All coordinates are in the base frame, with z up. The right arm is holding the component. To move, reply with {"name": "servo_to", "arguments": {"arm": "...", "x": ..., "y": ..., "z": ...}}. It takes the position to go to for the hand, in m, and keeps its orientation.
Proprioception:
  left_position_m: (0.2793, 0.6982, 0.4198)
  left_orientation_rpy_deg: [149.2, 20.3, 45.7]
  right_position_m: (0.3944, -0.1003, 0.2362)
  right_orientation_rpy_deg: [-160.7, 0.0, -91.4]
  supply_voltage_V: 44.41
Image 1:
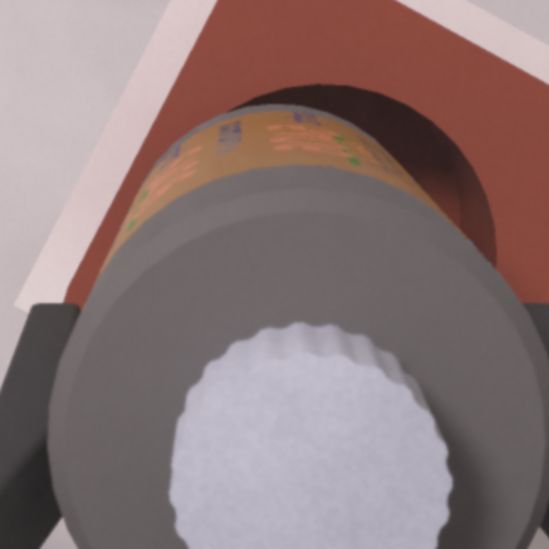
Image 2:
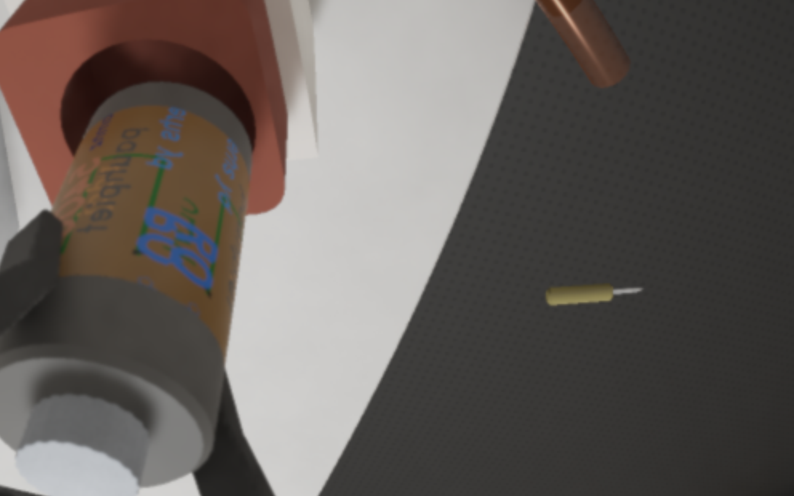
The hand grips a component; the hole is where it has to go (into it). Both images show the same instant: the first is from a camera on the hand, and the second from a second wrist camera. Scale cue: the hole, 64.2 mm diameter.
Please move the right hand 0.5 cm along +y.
{"name": "servo_to", "arguments": {"arm": "right", "x": 0.3944, "y": -0.0953, "z": 0.2362}}
